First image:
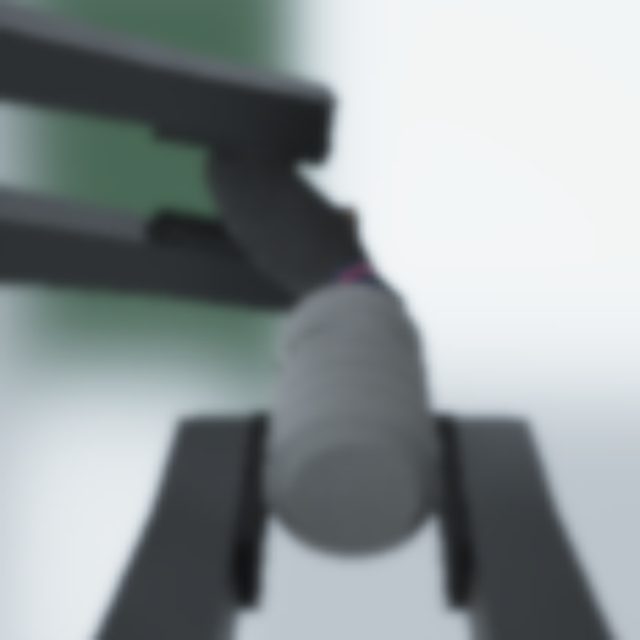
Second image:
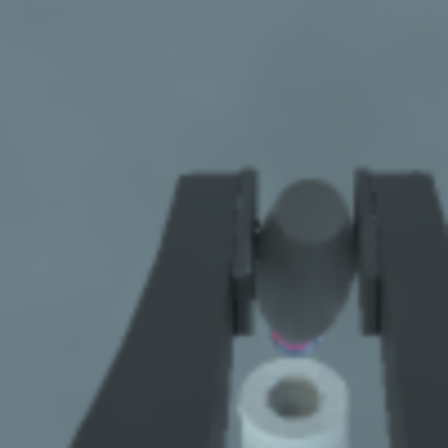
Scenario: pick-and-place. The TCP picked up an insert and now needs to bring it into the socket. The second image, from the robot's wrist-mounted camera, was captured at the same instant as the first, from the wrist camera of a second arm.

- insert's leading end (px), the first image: (383, 316)
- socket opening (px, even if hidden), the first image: (353, 352)
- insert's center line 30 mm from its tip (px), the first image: (249, 186)
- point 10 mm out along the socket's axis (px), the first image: (353, 304)
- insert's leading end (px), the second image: (295, 332)
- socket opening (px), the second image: (294, 396)
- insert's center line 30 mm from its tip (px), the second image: (308, 234)
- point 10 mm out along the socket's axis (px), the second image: (293, 335)
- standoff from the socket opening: 0.0078 m
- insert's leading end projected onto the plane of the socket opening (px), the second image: (295, 378)
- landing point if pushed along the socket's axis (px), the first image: (385, 354)
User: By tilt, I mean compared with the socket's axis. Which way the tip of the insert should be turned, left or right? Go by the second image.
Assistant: It should be turned to the right.
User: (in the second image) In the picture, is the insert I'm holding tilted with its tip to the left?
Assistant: Yes
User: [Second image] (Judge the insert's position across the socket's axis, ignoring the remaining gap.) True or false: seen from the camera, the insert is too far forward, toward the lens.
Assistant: False
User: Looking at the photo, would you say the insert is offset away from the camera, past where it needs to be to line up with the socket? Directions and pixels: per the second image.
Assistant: Yes
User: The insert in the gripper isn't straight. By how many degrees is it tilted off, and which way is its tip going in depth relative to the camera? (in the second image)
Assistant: 28°, tip away from the camera
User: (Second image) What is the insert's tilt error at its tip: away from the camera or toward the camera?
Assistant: The tip is off by 28° away from the camera.
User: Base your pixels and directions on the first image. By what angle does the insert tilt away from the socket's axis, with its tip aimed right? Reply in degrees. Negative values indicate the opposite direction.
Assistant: 27
